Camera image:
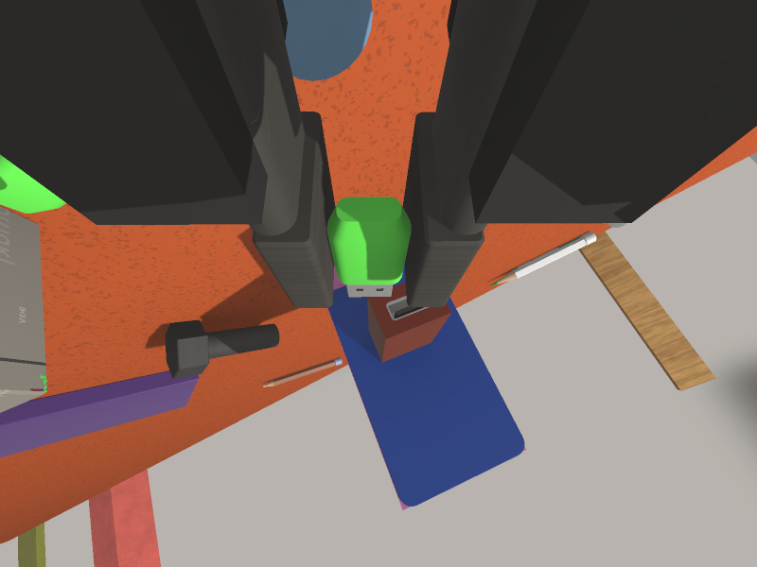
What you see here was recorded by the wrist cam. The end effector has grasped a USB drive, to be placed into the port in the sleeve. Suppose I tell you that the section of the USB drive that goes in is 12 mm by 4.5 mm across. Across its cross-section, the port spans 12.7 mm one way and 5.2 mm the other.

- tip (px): [369, 289]
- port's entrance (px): [409, 304]
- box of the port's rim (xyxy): [387, 290, 431, 319]
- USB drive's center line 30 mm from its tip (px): [369, 235]
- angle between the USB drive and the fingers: 0°
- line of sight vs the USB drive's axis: 21°
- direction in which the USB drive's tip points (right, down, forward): [-0.02, 0.38, 0.92]
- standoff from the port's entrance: 10.3 mm
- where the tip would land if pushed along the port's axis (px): [370, 301]

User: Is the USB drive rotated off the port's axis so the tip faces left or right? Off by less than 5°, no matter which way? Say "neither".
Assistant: neither

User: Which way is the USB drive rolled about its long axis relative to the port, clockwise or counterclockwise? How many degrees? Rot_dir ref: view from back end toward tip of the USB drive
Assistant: clockwise, 21°

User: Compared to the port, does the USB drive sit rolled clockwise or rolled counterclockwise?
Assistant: clockwise
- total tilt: 0°
